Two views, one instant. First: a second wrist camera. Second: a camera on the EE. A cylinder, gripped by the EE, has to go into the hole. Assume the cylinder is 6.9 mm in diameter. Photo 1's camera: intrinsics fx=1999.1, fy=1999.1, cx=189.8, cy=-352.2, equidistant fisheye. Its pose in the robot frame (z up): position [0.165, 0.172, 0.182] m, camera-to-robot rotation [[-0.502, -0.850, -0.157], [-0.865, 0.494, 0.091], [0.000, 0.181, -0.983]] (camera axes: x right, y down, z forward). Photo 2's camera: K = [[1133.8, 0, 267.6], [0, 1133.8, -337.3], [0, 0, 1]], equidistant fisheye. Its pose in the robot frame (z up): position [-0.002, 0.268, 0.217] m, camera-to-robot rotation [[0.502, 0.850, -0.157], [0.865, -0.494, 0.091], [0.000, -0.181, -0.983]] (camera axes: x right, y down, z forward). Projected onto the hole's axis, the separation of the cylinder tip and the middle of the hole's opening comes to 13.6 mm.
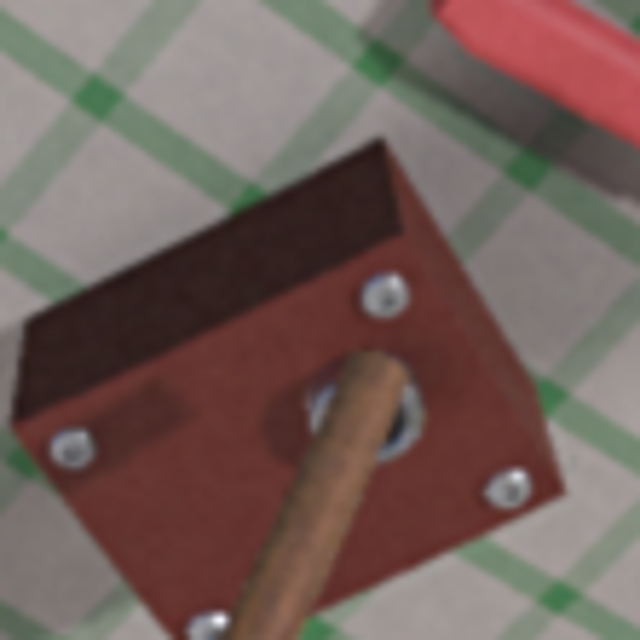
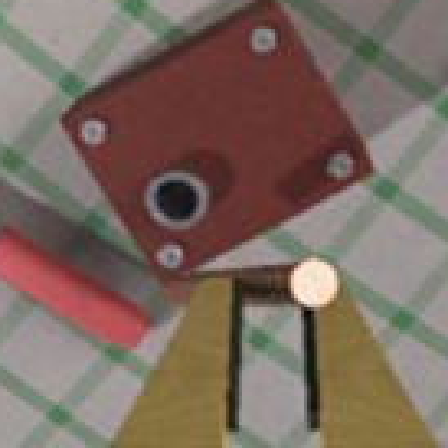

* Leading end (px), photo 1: (377, 372)
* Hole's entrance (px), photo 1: (367, 421)
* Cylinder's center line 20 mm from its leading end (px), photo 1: (310, 522)
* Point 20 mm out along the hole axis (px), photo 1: (382, 522)
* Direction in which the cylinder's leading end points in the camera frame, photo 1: [0.38, -0.50, 0.78]
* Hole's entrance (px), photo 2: (176, 200)
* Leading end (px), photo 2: (175, 289)
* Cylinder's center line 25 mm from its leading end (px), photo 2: (219, 288)
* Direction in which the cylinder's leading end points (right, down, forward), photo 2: [-0.38, 0.50, 0.78]
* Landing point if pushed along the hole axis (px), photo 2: (180, 266)
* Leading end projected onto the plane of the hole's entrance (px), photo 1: (366, 309)
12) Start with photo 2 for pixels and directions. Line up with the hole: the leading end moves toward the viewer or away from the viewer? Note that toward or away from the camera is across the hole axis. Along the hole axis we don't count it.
Toward
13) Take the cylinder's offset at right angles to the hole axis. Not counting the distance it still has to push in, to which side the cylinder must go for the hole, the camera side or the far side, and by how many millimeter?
To the camera side, 14.2 mm.
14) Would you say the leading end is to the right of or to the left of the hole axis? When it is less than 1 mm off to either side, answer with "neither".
Right
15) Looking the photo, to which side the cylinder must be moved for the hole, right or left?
Left
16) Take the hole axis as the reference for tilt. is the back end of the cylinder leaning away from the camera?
no
